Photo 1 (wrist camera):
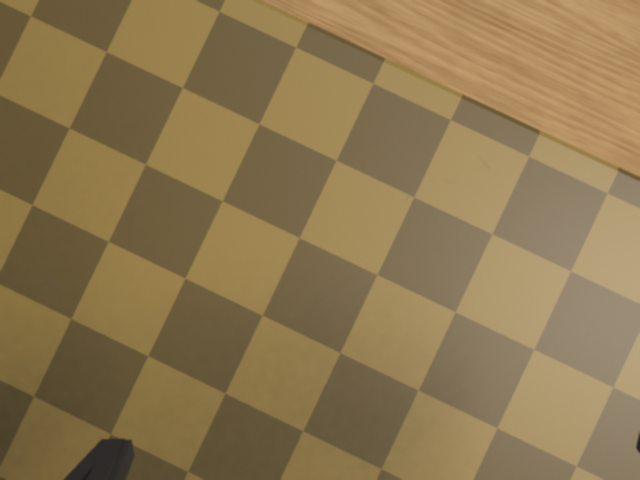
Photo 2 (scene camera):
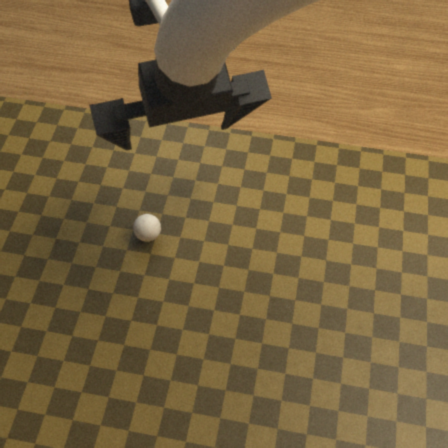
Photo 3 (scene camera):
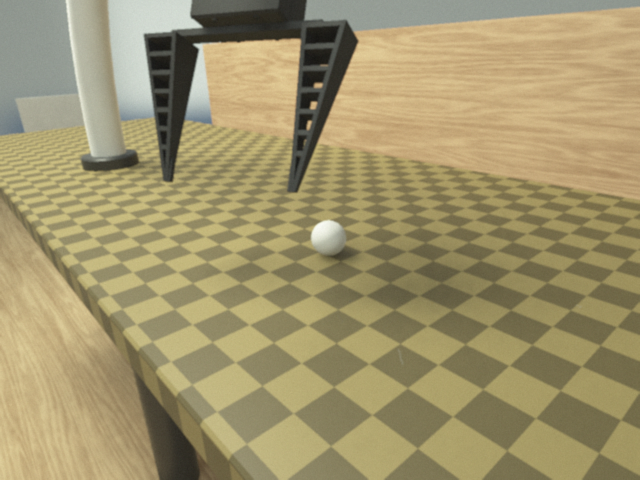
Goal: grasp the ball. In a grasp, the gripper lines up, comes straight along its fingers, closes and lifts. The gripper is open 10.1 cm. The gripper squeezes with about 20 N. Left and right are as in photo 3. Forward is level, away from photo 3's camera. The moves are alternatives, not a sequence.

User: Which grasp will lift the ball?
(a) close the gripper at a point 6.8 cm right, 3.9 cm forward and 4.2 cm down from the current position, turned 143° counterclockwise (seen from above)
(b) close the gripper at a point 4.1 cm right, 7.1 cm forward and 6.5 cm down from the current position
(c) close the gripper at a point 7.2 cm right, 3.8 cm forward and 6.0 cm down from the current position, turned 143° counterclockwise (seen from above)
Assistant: (c)

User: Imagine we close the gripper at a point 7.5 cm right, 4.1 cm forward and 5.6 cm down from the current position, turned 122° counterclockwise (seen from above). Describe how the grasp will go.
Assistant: It's held firmly, and lifts cleanly.

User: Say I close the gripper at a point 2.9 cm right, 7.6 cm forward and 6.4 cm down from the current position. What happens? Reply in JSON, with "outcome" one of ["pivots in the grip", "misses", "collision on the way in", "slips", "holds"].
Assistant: {"outcome": "collision on the way in"}

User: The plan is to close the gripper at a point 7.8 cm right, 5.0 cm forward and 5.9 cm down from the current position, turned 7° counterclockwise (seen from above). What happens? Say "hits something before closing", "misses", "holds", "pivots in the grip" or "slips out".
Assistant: slips out

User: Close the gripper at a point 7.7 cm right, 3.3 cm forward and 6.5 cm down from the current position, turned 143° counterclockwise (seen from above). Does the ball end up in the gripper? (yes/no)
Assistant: yes

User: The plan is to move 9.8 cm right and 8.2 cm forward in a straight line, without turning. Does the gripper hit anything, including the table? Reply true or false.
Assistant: false

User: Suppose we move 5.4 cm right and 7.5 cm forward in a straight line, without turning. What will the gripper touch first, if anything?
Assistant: Nothing
